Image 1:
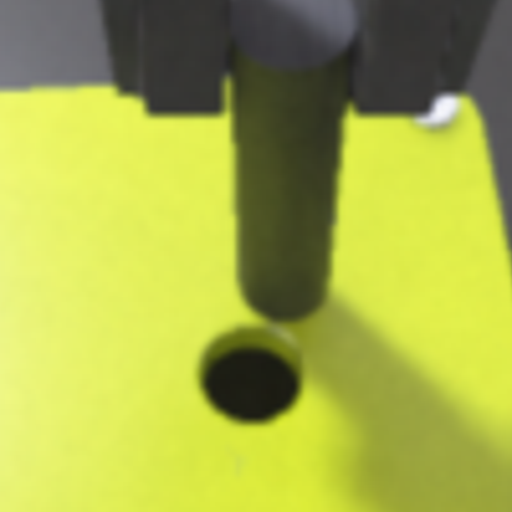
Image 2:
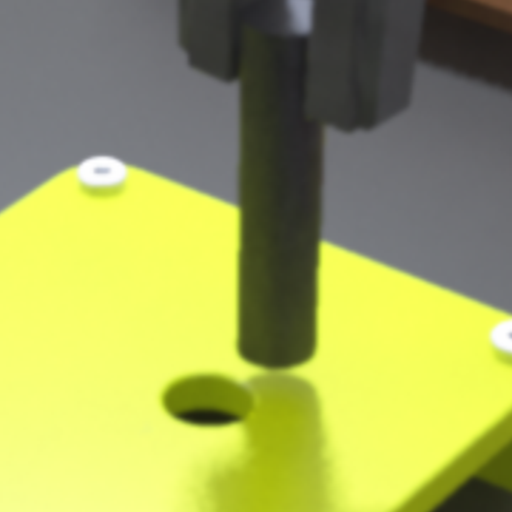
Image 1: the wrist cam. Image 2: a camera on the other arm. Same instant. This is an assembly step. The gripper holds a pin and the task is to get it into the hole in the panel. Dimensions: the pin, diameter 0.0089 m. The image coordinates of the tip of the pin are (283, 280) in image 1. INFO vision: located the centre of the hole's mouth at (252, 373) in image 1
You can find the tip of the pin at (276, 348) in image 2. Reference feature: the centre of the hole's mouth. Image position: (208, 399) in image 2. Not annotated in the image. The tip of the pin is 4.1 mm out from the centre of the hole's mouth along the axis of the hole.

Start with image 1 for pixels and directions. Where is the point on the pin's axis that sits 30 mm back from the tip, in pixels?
(289, 98)
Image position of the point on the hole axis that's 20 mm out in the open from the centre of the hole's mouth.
(259, 275)
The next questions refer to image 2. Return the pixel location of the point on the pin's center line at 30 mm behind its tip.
(282, 100)
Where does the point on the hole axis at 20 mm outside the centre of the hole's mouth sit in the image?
(215, 241)
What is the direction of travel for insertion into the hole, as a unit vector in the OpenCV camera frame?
[0.01, 0.77, 0.63]
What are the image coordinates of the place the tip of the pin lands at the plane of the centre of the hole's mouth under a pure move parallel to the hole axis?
(274, 379)
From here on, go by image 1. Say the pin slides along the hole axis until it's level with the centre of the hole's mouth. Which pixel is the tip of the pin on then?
(281, 300)
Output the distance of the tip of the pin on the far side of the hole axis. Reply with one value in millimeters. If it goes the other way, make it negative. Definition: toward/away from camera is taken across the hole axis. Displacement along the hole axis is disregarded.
8.0
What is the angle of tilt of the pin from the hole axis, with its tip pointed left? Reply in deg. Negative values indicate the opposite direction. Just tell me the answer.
-2
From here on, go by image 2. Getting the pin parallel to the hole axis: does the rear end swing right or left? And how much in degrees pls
right, 2 degrees
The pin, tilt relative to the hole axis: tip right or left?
right
